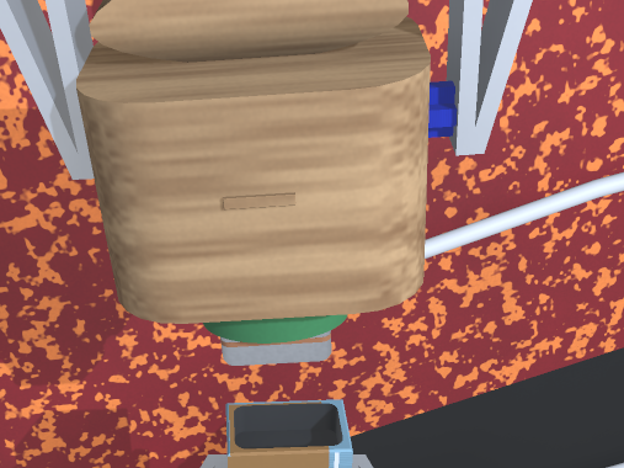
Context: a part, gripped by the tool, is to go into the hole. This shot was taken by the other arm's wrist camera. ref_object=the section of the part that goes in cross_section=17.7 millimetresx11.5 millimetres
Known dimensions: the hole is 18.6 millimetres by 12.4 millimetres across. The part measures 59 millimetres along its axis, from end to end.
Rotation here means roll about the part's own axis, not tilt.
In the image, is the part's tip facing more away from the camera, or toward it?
away
